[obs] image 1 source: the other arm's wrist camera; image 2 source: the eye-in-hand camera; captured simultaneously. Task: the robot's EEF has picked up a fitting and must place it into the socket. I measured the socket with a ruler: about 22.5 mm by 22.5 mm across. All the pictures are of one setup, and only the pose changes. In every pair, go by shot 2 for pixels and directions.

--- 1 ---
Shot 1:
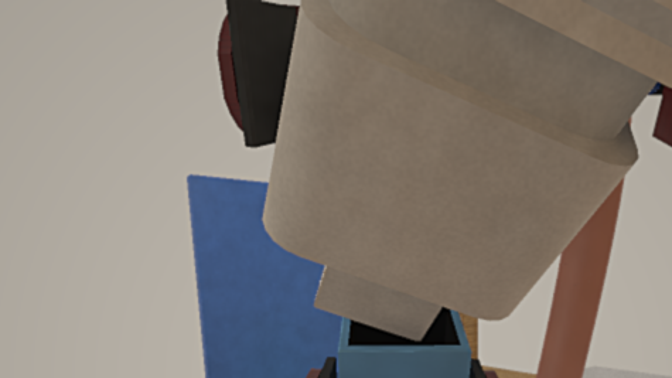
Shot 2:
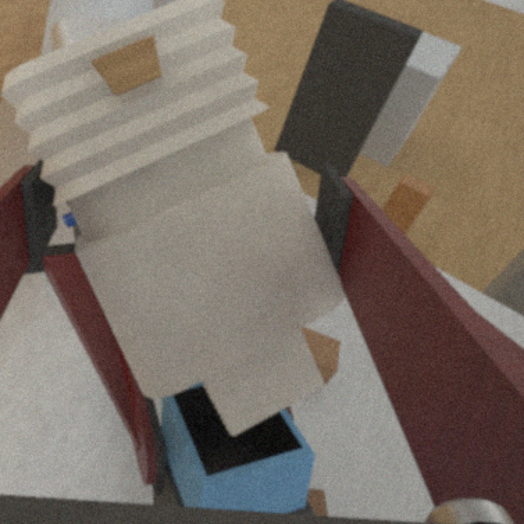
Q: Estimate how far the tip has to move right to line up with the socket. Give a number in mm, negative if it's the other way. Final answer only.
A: -5.2

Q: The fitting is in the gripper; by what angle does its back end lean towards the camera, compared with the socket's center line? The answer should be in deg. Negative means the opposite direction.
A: -11

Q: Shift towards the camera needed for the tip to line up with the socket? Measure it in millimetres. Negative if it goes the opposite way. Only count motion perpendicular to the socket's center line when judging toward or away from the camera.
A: +2.9

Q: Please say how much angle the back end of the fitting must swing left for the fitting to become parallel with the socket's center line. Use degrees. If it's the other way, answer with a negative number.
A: -29
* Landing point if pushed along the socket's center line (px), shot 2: (257, 413)
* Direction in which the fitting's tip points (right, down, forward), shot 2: [0.41, 0.91, 0.09]
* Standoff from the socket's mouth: 7.6 mm

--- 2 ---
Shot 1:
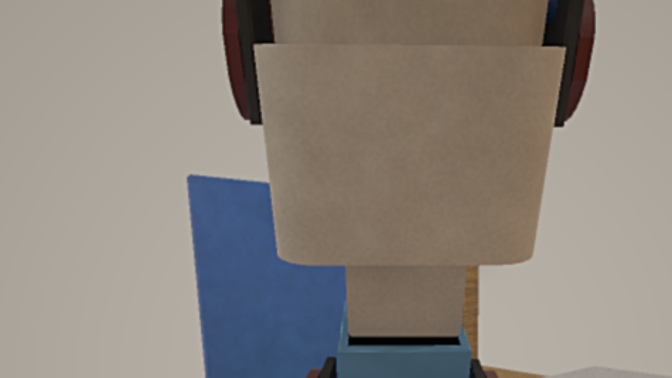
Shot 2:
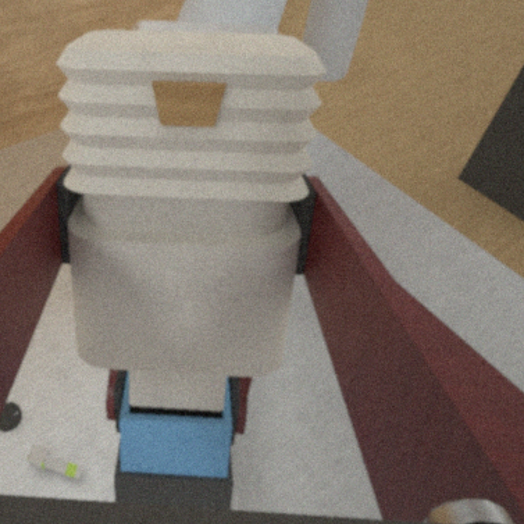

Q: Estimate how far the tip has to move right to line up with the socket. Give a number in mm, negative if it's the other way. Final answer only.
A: 0.0

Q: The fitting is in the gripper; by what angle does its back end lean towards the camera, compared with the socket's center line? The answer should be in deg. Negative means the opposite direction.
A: 0

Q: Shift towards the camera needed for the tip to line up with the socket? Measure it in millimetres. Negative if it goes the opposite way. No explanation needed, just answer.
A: 0.0

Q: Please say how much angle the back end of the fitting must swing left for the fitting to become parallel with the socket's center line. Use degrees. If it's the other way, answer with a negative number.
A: 0
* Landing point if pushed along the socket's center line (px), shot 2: (177, 380)
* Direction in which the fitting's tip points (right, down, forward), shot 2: [-0.02, 0.92, 0.39]
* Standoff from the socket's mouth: 1.7 mm
